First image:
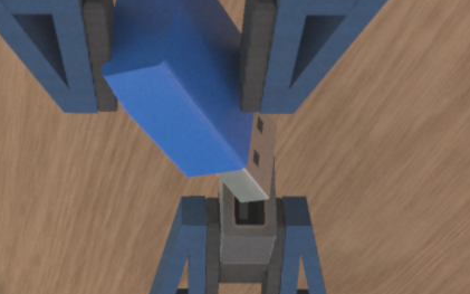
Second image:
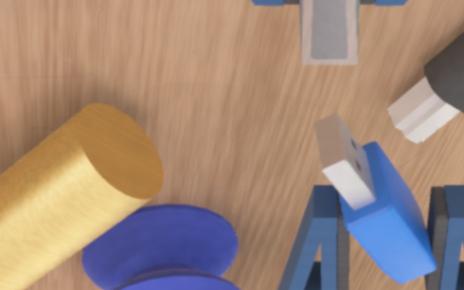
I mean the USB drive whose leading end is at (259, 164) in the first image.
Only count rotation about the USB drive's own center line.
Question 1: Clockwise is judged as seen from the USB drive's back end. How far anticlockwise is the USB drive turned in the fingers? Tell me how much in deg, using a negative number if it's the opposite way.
-8

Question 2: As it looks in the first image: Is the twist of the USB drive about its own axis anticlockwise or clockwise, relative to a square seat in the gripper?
clockwise
